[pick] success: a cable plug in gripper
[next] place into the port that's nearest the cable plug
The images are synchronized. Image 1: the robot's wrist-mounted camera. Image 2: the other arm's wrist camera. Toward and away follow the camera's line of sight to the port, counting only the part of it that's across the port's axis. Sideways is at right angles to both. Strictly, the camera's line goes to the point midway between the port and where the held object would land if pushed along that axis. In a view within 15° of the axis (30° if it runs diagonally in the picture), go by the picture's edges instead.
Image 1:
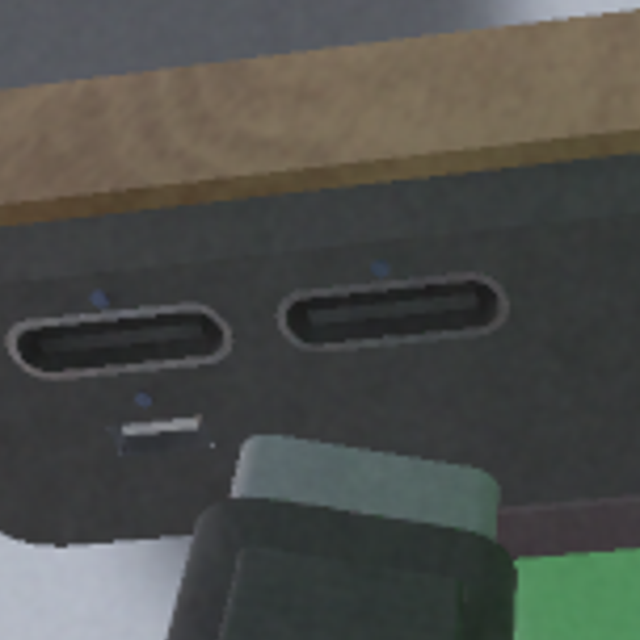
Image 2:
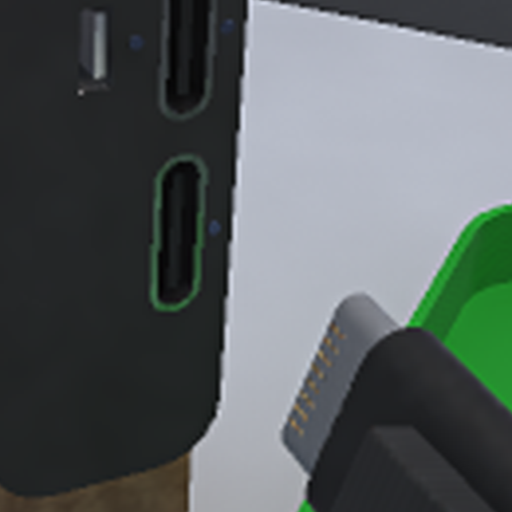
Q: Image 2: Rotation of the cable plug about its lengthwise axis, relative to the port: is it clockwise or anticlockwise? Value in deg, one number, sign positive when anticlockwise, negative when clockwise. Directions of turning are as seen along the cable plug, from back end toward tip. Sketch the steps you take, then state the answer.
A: Across its tip, its midline runs from [292, 446] to [360, 293]
Matched to the port, that would run from [317, 443] to [334, 294]
So it's rolled about 19° clockwise
=> -19
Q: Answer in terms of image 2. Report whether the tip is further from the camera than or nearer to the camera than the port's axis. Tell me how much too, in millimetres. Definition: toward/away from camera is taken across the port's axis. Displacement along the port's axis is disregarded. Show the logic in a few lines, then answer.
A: Image 2: tip at [325, 371], port at [177, 234]
Image 1: tip at [371, 473], port at [392, 313]
Let g be the gap along the axis, d the offset away from image 2's camera, and s the offset to the right in image 2
s ≈ 2.2 mm
In image 2 it looks 26.8 mm out along the axis: 0.66 g + 0.75 d = 26.8
In image 1 it looks 15.1 mm out along the axis: 0.56 g - 0.71 d - 0.43 s = 15.1
Solving: g = 35.0 mm, d = 5.0 mm
=> 5.0 mm further
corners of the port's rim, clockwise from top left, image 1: [280, 301], [493, 277], [503, 325], [295, 346]
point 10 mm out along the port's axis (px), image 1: [383, 364]
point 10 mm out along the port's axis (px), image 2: [208, 268]
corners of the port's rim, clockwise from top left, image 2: [162, 165], [200, 157], [192, 299], [155, 308]
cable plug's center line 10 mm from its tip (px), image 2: [363, 413]
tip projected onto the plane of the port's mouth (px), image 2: [205, 242]
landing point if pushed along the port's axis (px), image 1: [405, 274]
